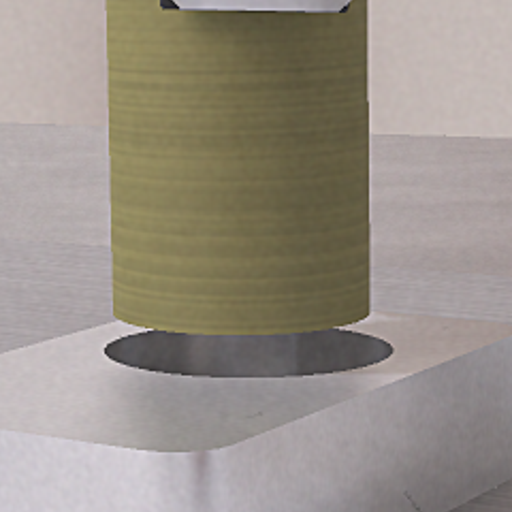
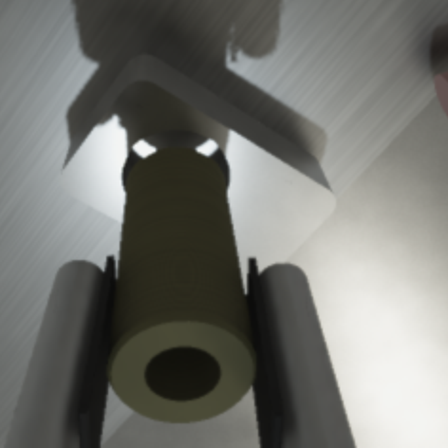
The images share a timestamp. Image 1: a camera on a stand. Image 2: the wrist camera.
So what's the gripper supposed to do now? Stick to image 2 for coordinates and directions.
It's lined up and straight, so push it straight in.
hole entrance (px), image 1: (247, 348)
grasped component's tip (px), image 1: (240, 311)
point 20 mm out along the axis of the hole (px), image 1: (244, 168)
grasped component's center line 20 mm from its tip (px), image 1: (237, 130)
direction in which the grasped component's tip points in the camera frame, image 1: [0.03, 0.99, 0.11]
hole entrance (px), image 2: (175, 177)
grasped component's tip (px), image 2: (175, 189)
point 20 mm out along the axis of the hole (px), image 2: (177, 230)
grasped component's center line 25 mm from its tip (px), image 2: (178, 263)
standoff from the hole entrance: 4 mm
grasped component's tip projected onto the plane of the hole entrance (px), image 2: (175, 179)
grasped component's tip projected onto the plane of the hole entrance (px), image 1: (240, 348)
